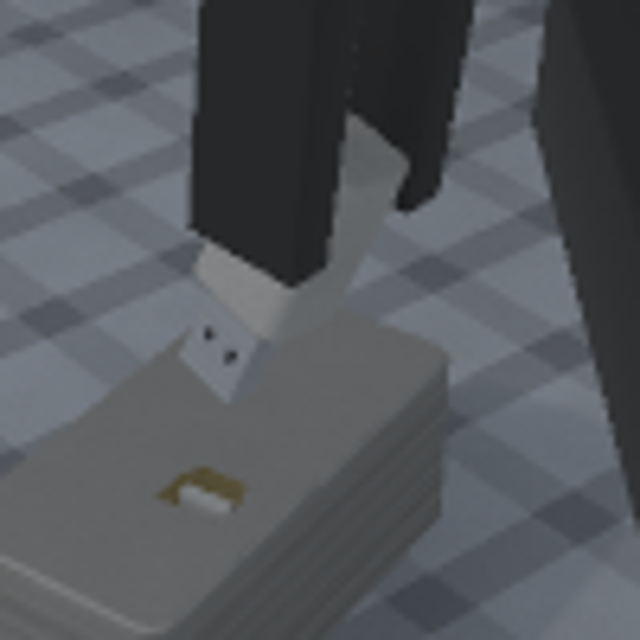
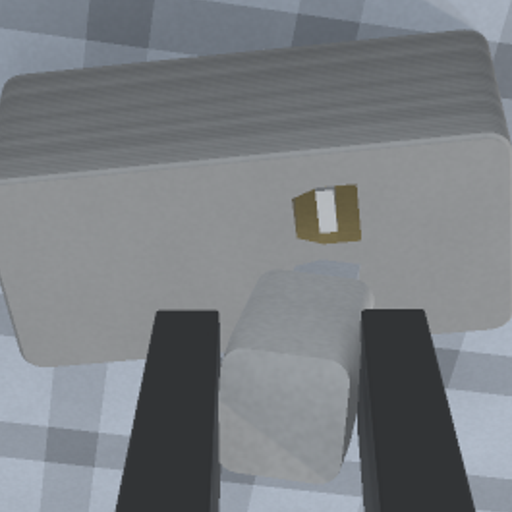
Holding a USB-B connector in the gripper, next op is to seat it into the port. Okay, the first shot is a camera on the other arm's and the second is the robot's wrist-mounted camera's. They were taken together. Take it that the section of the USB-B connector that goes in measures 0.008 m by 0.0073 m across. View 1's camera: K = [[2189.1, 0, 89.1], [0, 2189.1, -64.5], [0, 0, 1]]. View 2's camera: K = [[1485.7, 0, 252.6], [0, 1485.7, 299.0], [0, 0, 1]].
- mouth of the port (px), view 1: (206, 492)
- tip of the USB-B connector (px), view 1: (223, 373)
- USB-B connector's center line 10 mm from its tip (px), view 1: (255, 308)
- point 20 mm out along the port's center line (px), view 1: (206, 348)
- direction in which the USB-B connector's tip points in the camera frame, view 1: [-0.33, 0.81, 0.49]
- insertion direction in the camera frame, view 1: [0.02, 0.91, 0.40]
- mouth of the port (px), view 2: (326, 215)
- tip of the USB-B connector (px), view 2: (325, 292)
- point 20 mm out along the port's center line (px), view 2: (332, 322)
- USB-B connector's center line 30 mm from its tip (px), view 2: (287, 399)
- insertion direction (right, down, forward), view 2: [0.00, -0.64, 0.77]
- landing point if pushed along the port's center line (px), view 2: (320, 203)
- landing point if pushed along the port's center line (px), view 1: (222, 496)
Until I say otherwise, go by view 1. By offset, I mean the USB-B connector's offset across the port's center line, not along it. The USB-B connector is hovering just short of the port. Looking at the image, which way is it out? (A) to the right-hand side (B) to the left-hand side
A
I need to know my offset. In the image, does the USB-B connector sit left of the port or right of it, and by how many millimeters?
Right of it, 1.9 mm
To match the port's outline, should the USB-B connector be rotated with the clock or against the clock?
against
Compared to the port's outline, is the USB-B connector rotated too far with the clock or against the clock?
with
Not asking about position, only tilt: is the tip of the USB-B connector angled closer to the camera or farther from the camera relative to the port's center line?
farther
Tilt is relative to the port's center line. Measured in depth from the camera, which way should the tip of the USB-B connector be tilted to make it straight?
Toward the camera
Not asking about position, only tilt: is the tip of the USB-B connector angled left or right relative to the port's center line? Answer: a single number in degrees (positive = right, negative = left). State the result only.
-21
